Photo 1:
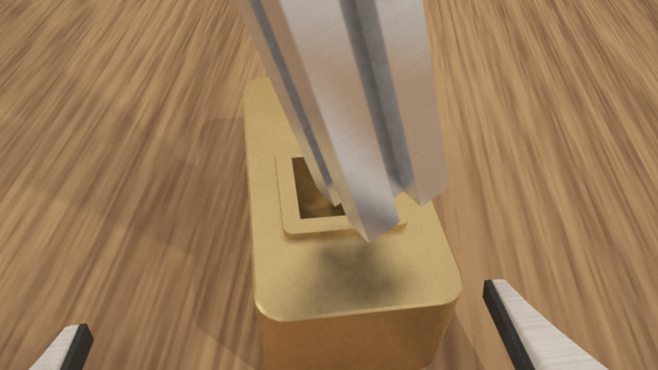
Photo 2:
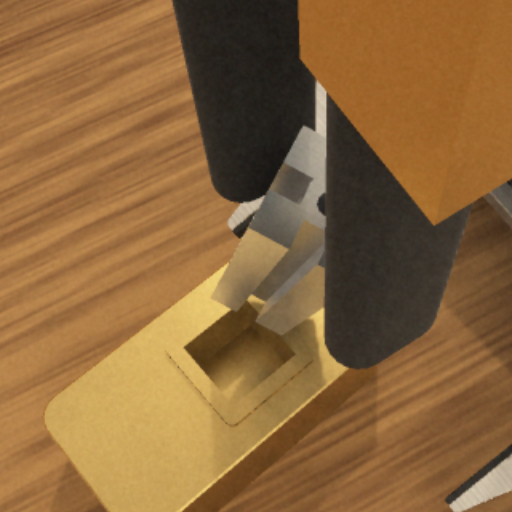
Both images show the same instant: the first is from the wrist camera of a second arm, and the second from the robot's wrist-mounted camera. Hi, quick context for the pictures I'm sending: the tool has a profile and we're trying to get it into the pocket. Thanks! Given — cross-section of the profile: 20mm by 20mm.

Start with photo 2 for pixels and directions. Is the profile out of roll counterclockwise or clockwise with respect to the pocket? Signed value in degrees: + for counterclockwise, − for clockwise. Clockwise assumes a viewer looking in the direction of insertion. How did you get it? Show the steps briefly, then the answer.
Across its leading end, its midline runs from (228, 263) to (299, 300)
Matched to the pocket, that would run from (239, 250) to (289, 312)
So it's rolled about 24° counterclockwise
So: 24
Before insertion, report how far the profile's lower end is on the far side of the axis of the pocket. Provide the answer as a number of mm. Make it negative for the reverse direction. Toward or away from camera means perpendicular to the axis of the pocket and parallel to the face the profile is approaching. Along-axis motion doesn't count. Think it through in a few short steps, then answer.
Photo 2: leading end at (264, 281), pocket at (239, 350)
Photo 1: leading end at (380, 186), pocket at (338, 183)
Let g be the gap along the axis, d the offset away from photo 2's camera, and s the offset to the right in photo 2
s ≈ 9.9 mm
In photo 2 it looks 14.8 mm out along the axis: 0.33 g + 0.94 d - 0.06 s = 14.8
In photo 1 it looks 0.0 mm out along the axis: 0.7 g - 0.19 d - 0.68 s = 0.0
Solving: g = 12.8 mm, d = 11.9 mm
So: 11.9
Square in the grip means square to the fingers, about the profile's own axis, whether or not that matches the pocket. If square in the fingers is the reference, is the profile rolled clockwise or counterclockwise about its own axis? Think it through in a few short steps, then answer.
Across its leading end, its midline runs from (228, 263) to (299, 300)
Square in the fingers, that would run from (243, 247) to (284, 316)
So it's rolled about 32° counterclockwise
So: counterclockwise
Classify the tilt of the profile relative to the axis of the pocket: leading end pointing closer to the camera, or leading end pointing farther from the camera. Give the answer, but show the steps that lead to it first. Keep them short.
Leading end at (264, 281)
50 mm back along its center line: (298, 241)
If it were straight, that would be at (247, 183)
The difference has a component of 61.5 px closer to the camera
At about 4.47 px/mm, that's 61.5 / 4.47 = 13.8 mm
Its upper end leans asin(13.8 / 50) = 16° that way, so its leading end points farther from the camera
So: farther
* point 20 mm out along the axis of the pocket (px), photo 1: (343, 118)
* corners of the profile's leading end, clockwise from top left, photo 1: (316, 187), (389, 138), (450, 186), (369, 243)
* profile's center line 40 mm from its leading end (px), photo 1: (330, 18)
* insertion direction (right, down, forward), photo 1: [-0.05, 0.70, 0.71]
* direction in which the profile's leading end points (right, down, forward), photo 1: [0.26, 0.64, 0.72]
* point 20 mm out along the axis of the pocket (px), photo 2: (231, 323)
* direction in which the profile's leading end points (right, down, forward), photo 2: [-0.20, 0.19, 0.96]
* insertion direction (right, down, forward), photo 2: [0.01, 0.42, 0.91]
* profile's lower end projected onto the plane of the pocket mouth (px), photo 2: (267, 300)
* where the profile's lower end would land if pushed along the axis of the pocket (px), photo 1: (373, 226)
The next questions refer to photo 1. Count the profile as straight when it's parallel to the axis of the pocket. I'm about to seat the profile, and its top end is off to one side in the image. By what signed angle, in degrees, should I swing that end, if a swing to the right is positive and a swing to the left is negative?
17°
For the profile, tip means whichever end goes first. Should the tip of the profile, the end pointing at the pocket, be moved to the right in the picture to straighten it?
No
